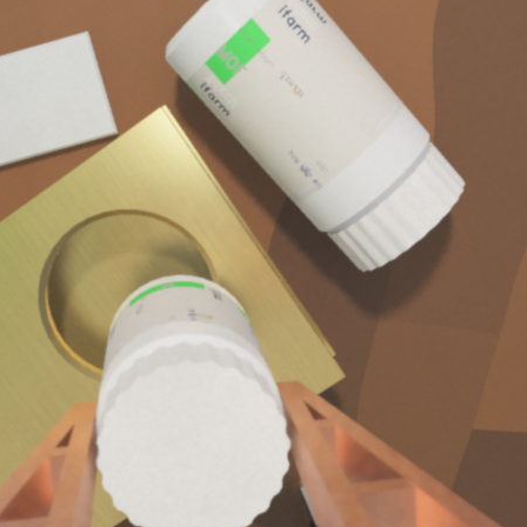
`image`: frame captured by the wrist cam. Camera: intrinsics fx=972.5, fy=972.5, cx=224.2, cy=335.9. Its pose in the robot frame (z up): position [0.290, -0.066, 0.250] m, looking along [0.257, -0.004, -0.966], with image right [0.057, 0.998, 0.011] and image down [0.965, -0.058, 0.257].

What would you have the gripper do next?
Swing the held piece's tail end 4 degrees to the left, pivoting on its leading end. Shift the held piece 12.2 mm to the left and 9.5 mm toward the top of the picture. Then guide it straight in.
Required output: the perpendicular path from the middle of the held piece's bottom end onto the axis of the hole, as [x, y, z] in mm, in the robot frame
[-10.2, -11.6, 0.0]
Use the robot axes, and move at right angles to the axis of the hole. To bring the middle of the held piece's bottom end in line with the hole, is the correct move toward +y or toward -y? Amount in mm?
-y, 11.6 mm
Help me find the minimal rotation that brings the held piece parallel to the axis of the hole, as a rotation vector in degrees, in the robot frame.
[4, 0, 0]
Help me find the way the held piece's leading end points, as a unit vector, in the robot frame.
[0.00, -0.06, -1.00]
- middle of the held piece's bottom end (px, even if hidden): (180, 344)
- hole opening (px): (129, 300)
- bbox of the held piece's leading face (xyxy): [117, 282, 243, 404]
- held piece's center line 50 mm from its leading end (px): (189, 414)
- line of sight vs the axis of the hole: 14 degrees
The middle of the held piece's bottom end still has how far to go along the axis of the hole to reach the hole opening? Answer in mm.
Unclear when looking along the axis: probably 0 to 24 mm. A side view would settle it.
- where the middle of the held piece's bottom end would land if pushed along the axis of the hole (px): (181, 338)
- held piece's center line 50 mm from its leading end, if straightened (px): (172, 415)
